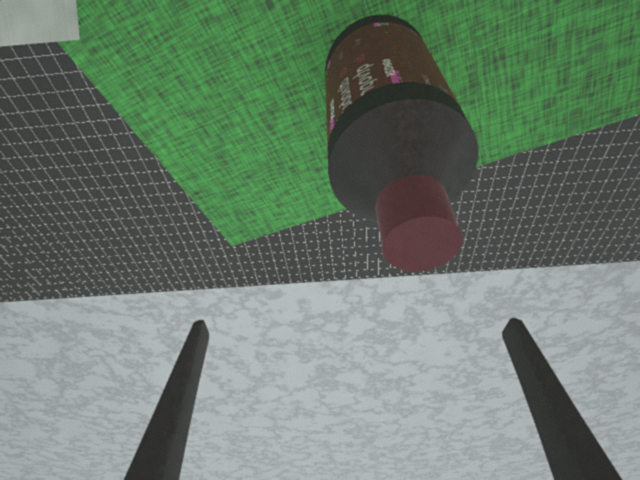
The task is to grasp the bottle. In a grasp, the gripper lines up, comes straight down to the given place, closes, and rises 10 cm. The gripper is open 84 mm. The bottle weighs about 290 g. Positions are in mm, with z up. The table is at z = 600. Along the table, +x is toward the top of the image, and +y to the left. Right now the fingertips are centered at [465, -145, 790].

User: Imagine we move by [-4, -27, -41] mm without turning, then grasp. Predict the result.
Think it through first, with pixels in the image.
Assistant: Open fingertips: [306, 236] and [538, 235]
Their height above the table: 150 mm
Way in: clear.
The fingers overlap it by 5 mm from their tips.
Width at the pads: 27 mm
Once gripped, the pads press on it head-on.
Weight: about 290 g
Center of mass: [388, 119], 1 mm horizontally from the middle of where it's gripped
The pads can hold that.
Answer: It's held firmly, and lifts cleanly.
